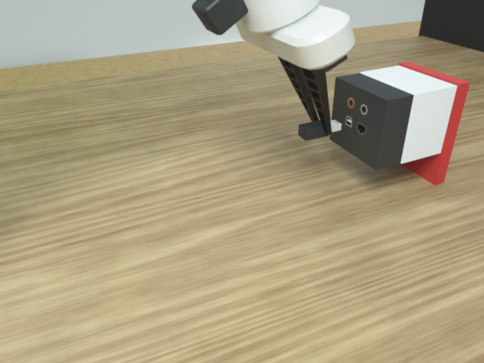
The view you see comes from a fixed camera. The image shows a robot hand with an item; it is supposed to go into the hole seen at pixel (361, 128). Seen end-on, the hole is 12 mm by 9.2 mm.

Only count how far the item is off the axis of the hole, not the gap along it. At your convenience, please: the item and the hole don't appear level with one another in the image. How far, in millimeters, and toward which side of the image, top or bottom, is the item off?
Toward the top, 8 mm

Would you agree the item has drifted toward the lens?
No

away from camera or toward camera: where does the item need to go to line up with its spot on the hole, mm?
toward camera, 9 mm

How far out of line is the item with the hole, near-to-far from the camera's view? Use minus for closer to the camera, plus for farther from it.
+9 mm
